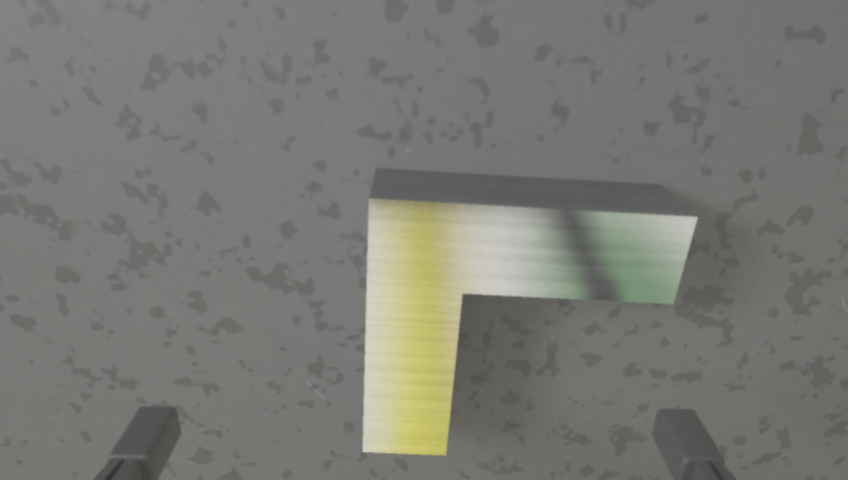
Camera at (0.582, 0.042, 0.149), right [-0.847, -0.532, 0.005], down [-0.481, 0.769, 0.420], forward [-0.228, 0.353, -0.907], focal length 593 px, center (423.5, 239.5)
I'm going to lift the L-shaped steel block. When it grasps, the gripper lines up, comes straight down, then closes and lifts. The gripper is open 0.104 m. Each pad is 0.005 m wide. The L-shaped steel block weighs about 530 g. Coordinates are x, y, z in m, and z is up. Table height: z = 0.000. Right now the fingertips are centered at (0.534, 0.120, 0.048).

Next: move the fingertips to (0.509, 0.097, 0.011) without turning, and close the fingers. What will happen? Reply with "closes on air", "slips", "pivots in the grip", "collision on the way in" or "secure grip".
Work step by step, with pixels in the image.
Open fingertips: (350, 309) and (732, 311)
Their height above the table: 0.011 m
Way in: clear.
The fingers overlap it by 0.011 m from their tips.
Width at the pads: 0.023 m
Once gripped, the pads press on it about 5° from head-on.
Weight: about 530 g
Center of mass: (472, 285), 0.018 m horizontally from the middle of where it's gripped
The pads can hold that.
Answer: secure grip

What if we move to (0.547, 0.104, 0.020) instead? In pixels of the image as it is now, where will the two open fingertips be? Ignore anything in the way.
(199, 279) and (619, 281)

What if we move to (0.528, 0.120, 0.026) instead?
(236, 370) and (642, 372)

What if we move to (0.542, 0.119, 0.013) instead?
(202, 315) and (587, 317)

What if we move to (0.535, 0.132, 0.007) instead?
(215, 348) and (575, 350)

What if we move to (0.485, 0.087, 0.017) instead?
(444, 333) and (834, 335)

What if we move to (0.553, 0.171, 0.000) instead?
(115, 398) and (445, 400)

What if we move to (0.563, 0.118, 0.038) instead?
(77, 332) and (546, 335)
